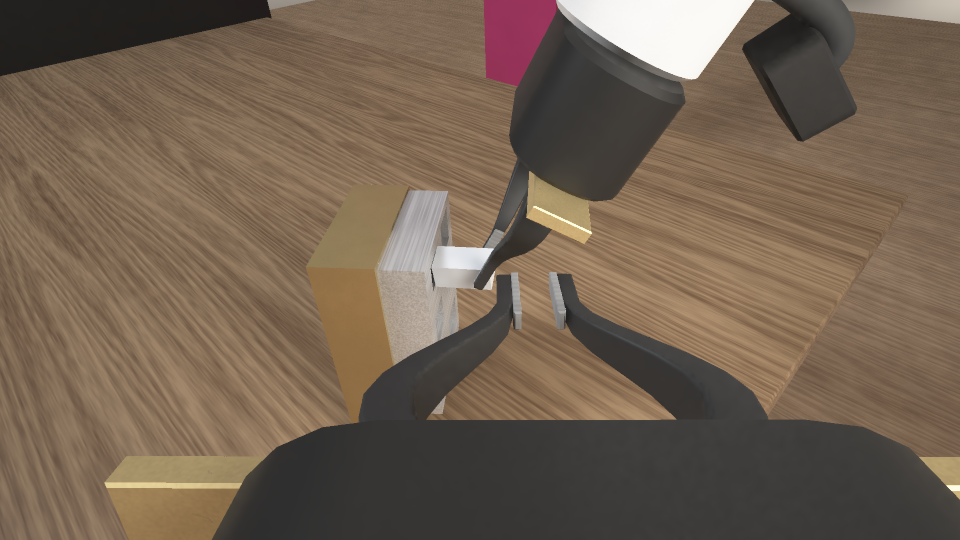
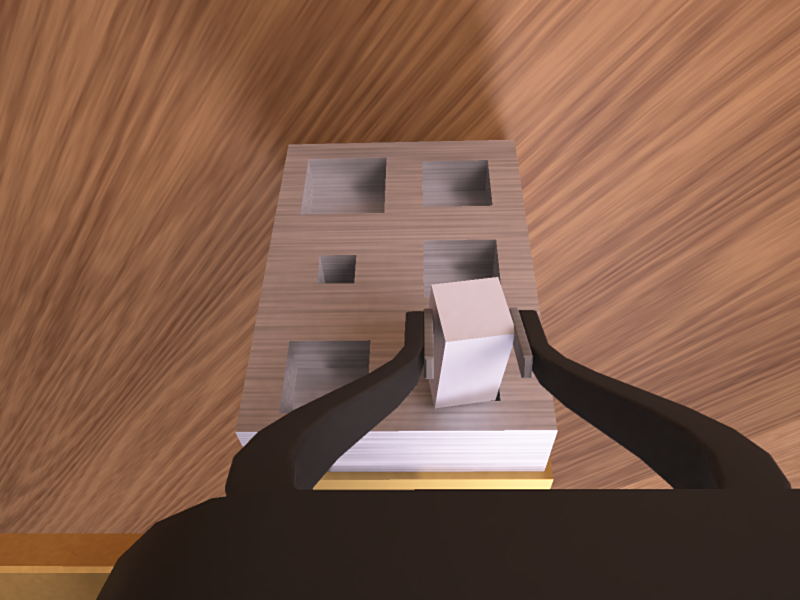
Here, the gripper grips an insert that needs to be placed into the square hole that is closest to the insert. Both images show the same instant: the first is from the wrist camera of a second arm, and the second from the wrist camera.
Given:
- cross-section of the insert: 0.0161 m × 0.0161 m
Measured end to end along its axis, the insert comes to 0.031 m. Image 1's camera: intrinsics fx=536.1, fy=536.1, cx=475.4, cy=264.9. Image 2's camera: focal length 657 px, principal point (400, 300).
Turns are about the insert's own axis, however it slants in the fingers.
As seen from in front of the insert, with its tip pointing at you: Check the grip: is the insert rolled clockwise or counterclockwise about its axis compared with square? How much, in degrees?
10 degrees clockwise
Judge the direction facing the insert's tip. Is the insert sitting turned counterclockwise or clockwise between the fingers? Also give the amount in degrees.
10 degrees clockwise
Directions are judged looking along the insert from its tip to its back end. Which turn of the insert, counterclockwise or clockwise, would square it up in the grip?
counterclockwise
